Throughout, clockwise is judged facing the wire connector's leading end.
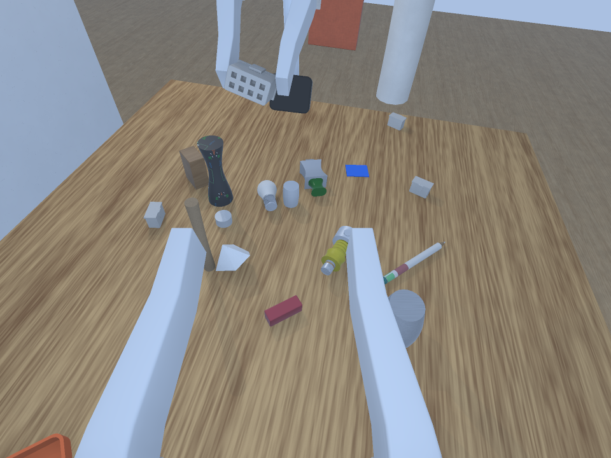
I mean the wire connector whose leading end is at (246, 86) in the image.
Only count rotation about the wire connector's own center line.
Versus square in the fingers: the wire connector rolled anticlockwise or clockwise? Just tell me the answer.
clockwise
